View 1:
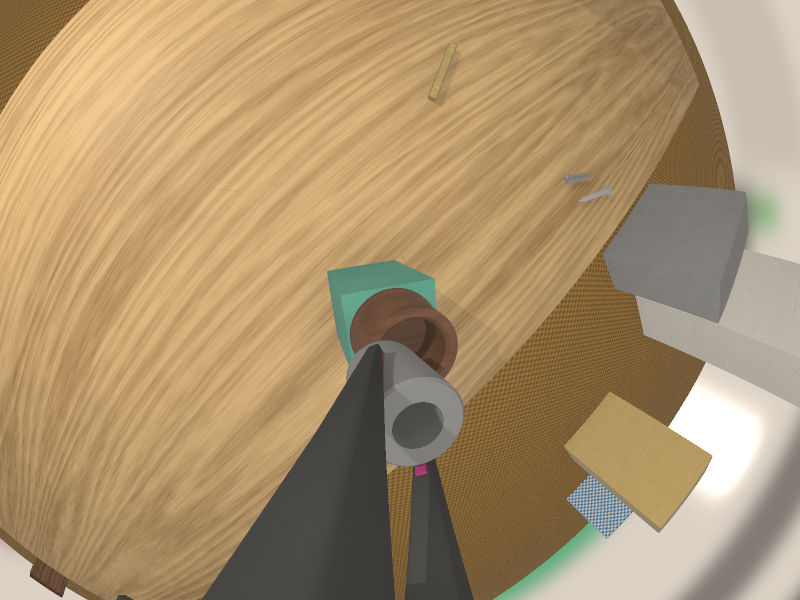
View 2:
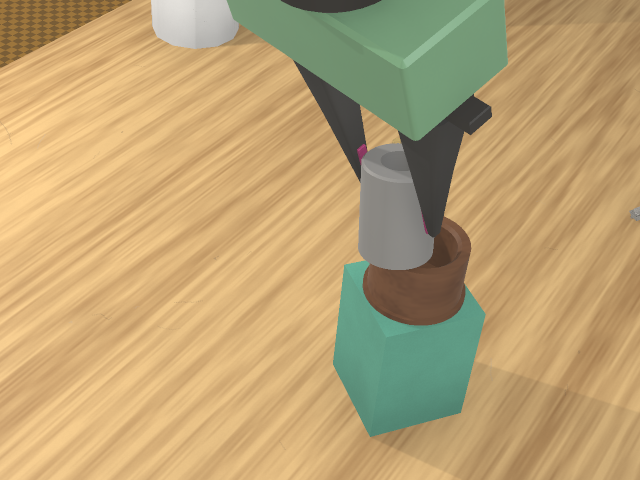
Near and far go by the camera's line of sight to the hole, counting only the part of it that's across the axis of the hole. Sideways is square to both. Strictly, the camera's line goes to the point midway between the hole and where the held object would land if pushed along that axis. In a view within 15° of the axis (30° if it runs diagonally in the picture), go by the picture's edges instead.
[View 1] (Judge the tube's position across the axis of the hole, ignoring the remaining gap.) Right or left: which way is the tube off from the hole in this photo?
It's off to the left.
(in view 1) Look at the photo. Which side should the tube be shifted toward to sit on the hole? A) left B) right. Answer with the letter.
B
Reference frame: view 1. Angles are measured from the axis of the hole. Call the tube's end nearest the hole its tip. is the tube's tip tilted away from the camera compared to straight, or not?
yes
